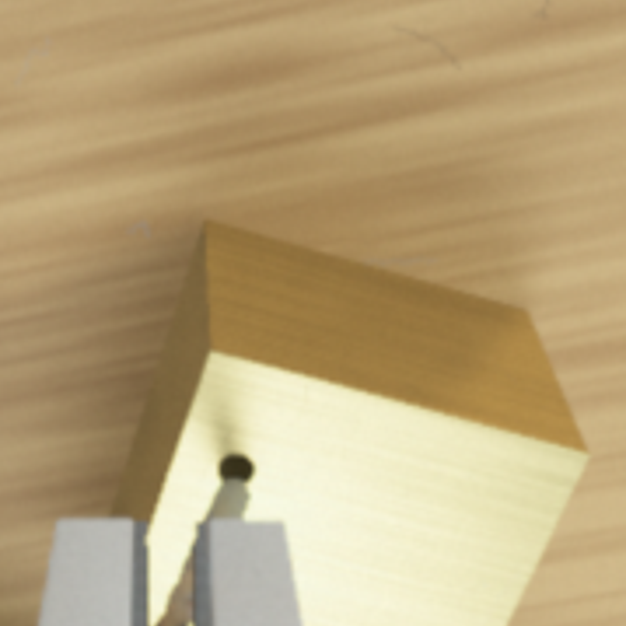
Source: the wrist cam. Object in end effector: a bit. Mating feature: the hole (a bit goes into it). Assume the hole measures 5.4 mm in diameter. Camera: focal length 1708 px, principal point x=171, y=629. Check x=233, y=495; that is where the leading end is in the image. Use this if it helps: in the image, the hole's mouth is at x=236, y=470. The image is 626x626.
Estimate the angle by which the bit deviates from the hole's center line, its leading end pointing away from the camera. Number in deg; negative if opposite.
+17

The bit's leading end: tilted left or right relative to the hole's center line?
Right

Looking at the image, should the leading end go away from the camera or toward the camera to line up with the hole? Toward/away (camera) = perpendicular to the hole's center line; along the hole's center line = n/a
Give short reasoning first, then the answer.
Leading end at x=233, y=495, hole at x=236, y=470
Gap along the axis ≈ 4.6 mm
Pushed straight in, it lands at x=232, y=478
Its miss has a component of 8.0 px away from the camera
Scale that way ≈ 6.54 px/mm
Offset = 8.0 / 6.54 = 1.2 mm
=> Toward

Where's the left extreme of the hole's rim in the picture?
x=216, y=471

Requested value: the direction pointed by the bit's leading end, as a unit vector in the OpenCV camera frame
[0.13, -0.31, 0.94]

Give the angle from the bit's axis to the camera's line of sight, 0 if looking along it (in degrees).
15
